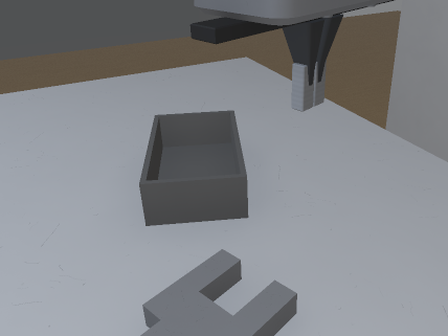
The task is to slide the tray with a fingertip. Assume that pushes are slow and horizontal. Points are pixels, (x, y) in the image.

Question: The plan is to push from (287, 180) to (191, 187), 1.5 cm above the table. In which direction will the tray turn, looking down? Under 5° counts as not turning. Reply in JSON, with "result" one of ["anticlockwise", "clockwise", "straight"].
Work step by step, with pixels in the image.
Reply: In the image, it goes mostly left.
The center of mass is at (196, 165).
The push's line passes below the center of mass.
Pushing left, below the center of mass, turns it clockwise.
Answer: {"result": "clockwise"}
